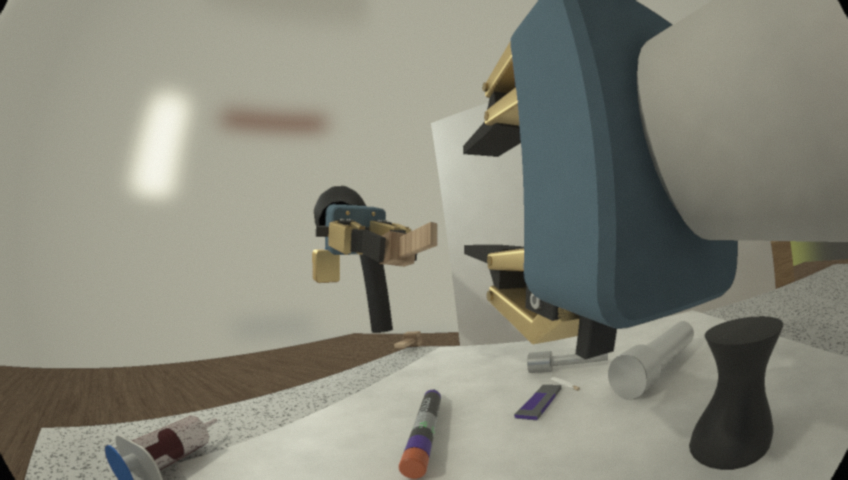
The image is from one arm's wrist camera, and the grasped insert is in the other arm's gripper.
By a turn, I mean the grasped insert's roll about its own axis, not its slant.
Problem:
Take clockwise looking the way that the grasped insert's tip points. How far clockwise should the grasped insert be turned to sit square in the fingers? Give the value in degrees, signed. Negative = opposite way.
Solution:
10
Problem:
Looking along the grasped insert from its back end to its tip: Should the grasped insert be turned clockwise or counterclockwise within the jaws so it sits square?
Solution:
Clockwise
